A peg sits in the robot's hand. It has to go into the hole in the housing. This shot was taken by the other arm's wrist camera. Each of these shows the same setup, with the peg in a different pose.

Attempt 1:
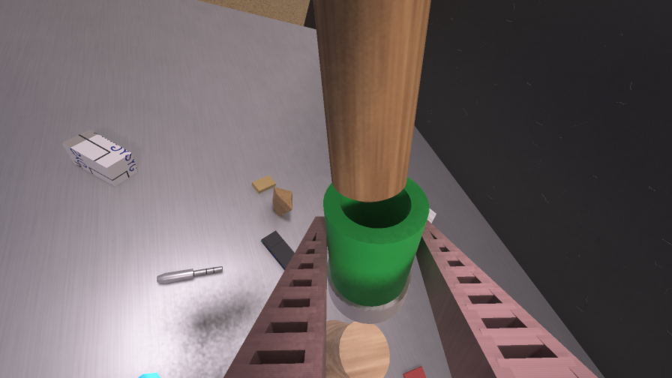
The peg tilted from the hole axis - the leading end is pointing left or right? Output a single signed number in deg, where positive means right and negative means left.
3
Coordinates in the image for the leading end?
(368, 181)
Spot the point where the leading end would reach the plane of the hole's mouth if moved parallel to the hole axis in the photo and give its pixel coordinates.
(367, 199)

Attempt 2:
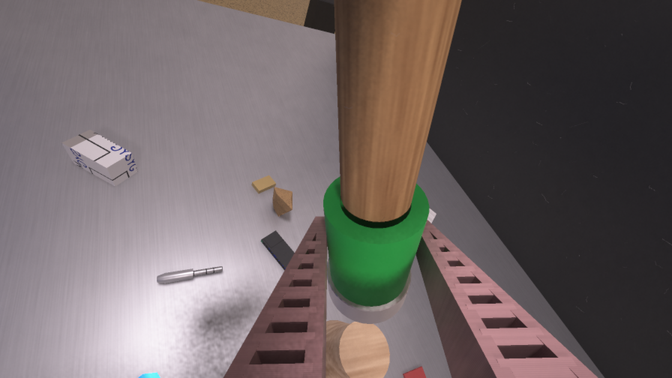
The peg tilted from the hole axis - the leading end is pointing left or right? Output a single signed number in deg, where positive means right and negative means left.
0
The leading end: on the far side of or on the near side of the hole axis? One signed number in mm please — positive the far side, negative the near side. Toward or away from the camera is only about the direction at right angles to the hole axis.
0.0
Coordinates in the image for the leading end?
(375, 198)
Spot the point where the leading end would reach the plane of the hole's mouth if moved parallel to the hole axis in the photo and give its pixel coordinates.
(375, 200)
